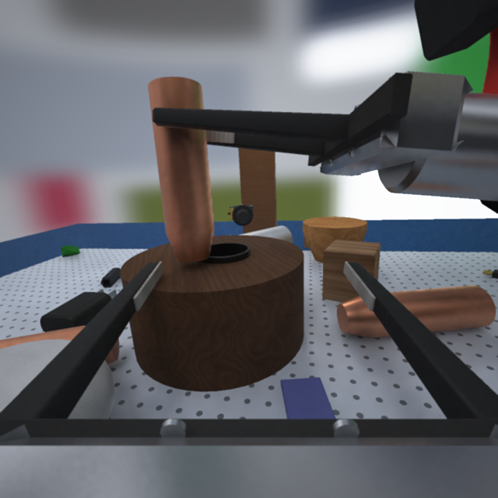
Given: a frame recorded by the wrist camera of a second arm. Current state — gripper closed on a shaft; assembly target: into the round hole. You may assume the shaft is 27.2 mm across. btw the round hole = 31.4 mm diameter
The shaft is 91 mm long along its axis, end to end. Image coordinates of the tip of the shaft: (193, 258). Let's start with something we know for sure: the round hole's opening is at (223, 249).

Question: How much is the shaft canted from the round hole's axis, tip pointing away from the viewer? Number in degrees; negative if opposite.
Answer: -4.5
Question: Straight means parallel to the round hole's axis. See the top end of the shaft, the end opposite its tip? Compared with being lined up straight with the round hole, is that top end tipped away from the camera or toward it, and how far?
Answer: Away from the camera, 4.5 degrees.
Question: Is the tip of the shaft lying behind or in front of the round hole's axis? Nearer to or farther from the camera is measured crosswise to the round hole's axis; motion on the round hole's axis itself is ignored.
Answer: in front
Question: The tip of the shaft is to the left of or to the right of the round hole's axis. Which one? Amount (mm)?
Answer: 18.8 mm left
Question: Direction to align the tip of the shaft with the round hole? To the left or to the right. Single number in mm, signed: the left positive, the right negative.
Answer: -18.8
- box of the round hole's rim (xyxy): [199, 243, 247, 256]
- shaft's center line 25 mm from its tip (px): (188, 215)
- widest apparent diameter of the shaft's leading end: 32 px
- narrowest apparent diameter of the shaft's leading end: 7 px
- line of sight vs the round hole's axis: 74.4 deg
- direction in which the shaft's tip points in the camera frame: [0.06, 0.98, 0.19]
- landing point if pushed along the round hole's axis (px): (193, 259)
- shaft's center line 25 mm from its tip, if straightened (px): (188, 215)
